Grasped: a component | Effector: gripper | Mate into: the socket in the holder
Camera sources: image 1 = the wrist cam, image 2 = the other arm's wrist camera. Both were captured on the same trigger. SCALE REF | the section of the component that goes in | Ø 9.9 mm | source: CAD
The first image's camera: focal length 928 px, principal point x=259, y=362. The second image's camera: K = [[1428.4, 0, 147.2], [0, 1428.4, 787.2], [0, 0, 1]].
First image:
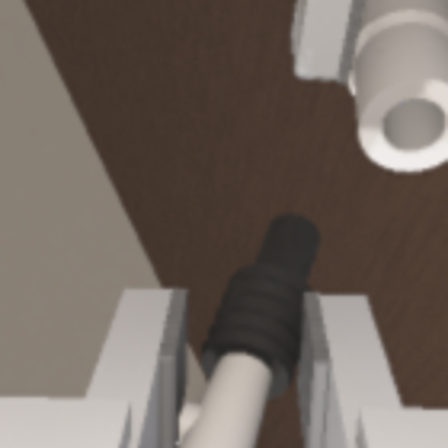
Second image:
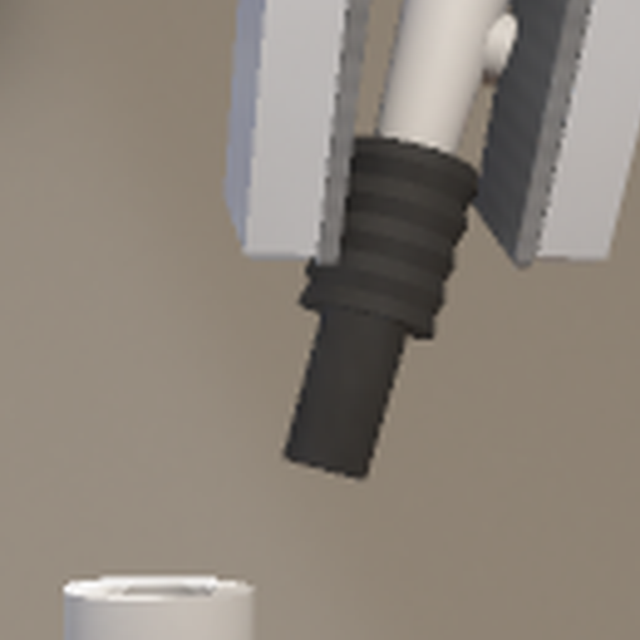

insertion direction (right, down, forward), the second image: [0.00, 0.97, 0.26]
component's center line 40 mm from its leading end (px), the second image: x=427, y=98
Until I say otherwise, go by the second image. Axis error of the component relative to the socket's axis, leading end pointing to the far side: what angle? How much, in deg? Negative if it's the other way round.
-3
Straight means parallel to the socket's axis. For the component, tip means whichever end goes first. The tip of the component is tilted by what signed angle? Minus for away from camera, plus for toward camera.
+3°
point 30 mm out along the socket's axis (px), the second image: x=159, y=279
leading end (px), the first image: x=294, y=233
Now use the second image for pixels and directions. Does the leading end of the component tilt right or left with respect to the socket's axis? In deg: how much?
left, 14°
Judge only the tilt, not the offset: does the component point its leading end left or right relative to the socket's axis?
left
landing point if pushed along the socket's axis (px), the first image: x=293, y=193
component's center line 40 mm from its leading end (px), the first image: x=233, y=402
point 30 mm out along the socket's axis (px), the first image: x=433, y=244
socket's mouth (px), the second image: x=158, y=588
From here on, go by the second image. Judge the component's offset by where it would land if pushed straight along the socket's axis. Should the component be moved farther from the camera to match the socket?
No
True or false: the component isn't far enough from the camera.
False
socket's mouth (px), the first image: x=414, y=127
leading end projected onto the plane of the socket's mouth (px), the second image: x=320, y=569
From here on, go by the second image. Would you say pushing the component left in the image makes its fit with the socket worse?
No
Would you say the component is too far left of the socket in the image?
No
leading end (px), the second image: x=323, y=470
